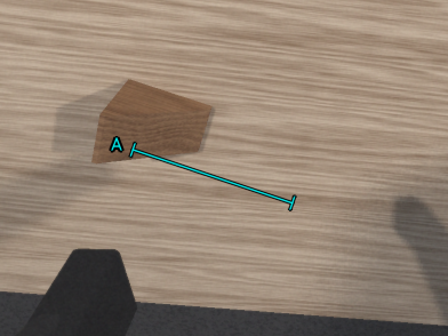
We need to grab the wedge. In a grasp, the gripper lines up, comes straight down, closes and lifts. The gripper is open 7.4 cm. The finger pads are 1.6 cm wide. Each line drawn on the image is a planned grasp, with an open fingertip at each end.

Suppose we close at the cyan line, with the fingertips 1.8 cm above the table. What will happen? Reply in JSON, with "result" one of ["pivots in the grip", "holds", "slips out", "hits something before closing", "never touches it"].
{"result": "hits something before closing"}
